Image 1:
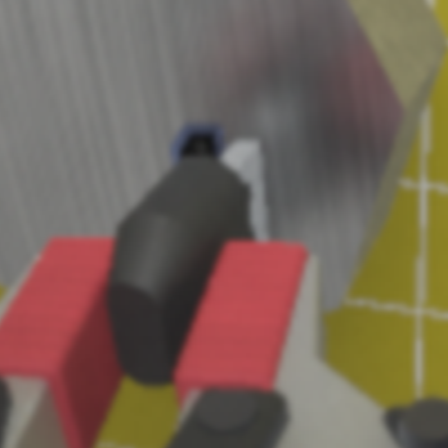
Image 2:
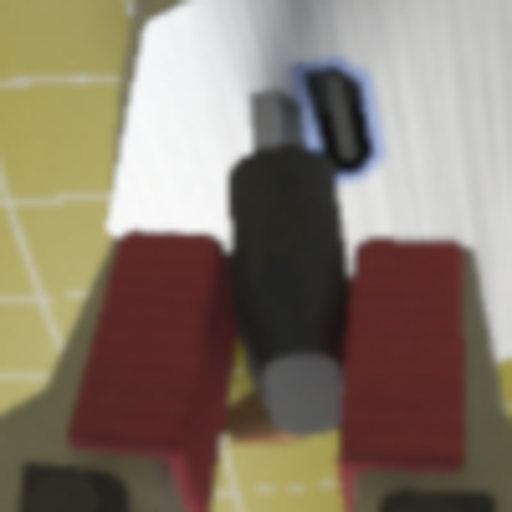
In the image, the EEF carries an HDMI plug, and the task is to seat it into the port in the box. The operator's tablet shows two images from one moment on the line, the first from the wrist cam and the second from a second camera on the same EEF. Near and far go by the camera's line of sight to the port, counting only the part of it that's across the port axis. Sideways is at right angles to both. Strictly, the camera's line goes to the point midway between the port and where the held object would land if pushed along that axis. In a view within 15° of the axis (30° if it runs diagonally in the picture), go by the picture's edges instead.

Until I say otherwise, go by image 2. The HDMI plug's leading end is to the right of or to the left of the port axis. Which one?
Left
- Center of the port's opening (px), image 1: (205, 189)
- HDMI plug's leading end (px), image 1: (246, 196)
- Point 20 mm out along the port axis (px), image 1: (126, 280)
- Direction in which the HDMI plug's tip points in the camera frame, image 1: [0.21, -0.49, 0.85]
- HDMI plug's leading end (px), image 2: (280, 143)
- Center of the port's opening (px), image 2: (342, 123)
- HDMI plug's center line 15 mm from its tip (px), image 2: (292, 271)
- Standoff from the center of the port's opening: 1.3 mm
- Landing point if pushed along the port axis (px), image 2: (280, 133)
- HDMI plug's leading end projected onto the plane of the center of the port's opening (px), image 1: (251, 190)
